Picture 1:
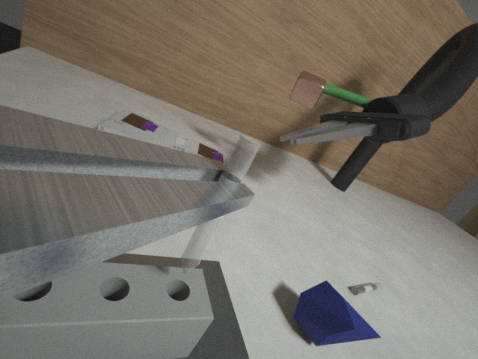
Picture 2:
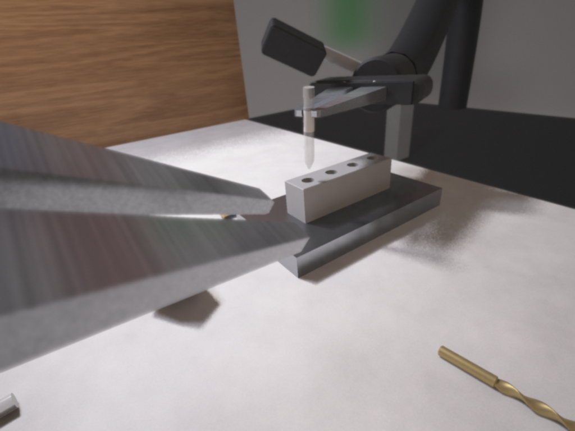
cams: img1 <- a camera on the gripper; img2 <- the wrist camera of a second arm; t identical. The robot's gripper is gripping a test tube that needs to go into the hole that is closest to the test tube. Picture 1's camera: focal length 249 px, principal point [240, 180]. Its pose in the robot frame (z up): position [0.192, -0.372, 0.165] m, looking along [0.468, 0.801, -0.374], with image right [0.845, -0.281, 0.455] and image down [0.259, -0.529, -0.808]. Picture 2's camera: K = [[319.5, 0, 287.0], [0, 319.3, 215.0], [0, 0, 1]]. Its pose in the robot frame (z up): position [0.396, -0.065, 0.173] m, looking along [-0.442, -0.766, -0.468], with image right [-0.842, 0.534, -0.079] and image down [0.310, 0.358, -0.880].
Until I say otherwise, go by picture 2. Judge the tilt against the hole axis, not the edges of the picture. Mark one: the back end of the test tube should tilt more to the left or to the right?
left
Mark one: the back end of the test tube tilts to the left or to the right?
right
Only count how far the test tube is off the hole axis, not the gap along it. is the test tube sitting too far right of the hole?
yes
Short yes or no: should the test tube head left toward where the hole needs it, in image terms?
Yes
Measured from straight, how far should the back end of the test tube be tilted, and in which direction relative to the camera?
5°, away from the camera
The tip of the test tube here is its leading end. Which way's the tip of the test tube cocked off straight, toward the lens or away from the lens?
Away
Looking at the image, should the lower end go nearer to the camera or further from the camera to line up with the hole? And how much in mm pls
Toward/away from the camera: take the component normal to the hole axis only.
Further, 0.4 mm
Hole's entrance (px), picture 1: [178, 289]
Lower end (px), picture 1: [184, 271]
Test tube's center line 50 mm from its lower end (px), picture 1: [229, 183]
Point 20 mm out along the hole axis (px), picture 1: [194, 262]
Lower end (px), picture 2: [309, 168]
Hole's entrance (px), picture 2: [307, 180]
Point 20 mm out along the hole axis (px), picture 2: [306, 159]
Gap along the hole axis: 11.4 mm
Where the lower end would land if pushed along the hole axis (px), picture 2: [309, 180]
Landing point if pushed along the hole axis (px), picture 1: [175, 287]
